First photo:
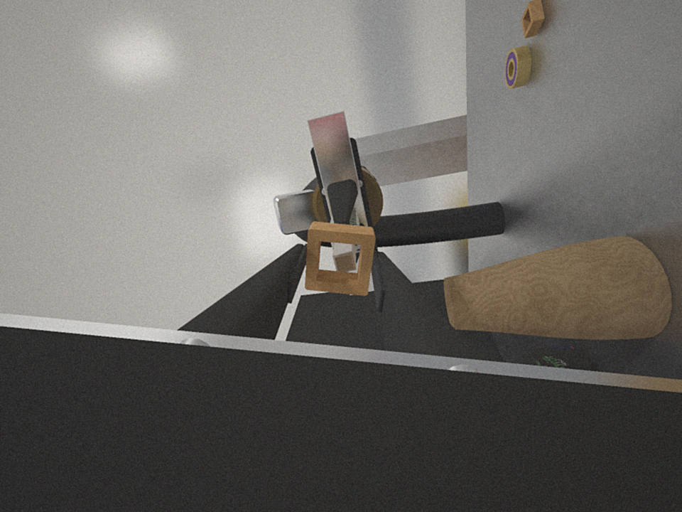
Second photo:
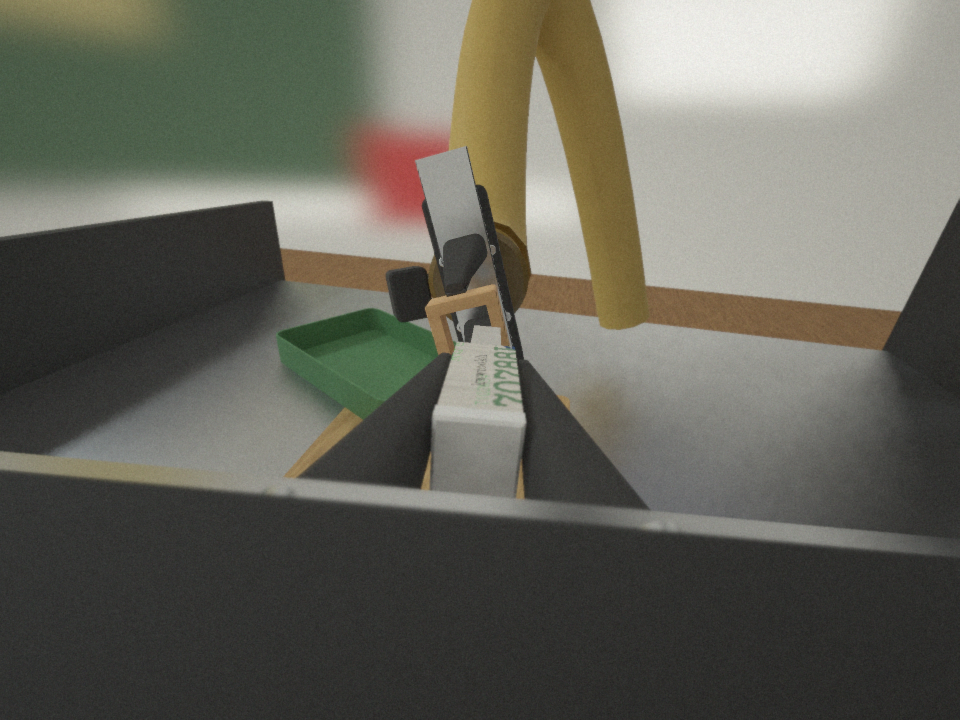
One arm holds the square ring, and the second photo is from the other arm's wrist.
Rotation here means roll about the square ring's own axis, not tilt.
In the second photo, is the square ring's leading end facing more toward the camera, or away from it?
Toward
